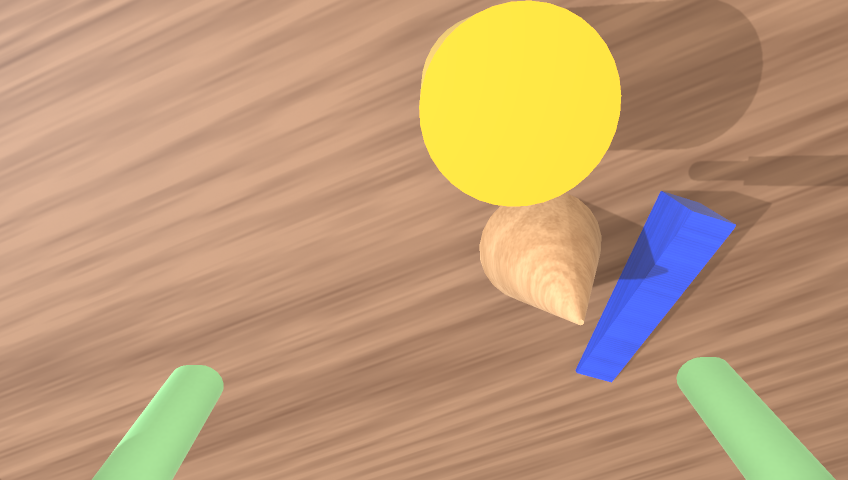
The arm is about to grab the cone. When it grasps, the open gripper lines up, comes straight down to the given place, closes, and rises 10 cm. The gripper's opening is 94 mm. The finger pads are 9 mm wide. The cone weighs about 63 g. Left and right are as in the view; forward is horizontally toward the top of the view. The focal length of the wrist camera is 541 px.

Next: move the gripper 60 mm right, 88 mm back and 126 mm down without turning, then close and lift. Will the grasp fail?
Yes
